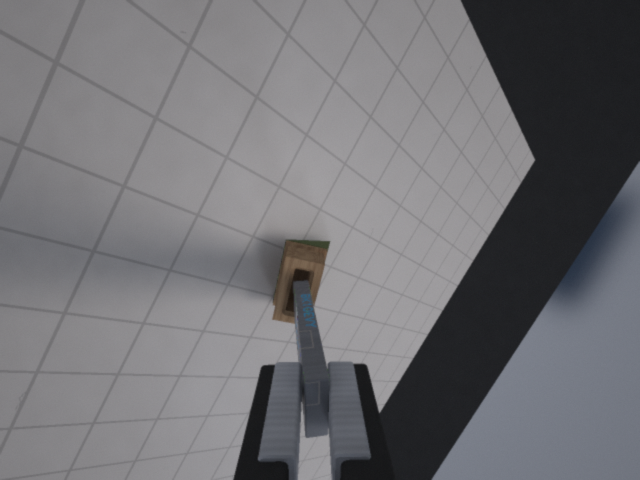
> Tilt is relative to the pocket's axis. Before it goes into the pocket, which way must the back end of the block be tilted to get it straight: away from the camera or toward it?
The back end must be tilted 2° toward the camera.
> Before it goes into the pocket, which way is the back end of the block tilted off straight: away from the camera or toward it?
The back end is tilted 2° away from the camera.
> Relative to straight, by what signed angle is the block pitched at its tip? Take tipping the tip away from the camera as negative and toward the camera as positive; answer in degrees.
+2°
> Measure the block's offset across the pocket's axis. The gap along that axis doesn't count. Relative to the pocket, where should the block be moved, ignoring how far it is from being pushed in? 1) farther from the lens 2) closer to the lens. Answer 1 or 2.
2
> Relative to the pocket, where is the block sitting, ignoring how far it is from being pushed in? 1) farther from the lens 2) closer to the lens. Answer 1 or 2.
1
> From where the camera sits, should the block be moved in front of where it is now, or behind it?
in front
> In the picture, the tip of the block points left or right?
left
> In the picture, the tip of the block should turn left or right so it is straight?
right
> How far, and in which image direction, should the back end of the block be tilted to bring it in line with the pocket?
7° to the left
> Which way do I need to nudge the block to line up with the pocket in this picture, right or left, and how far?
Left, 2.4 mm
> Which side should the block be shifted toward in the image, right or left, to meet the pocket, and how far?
Left, 2.4 mm
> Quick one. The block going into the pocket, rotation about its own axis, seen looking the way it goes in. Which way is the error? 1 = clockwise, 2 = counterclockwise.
2
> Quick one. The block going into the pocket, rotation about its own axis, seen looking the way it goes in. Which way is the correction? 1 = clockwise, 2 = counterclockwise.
1
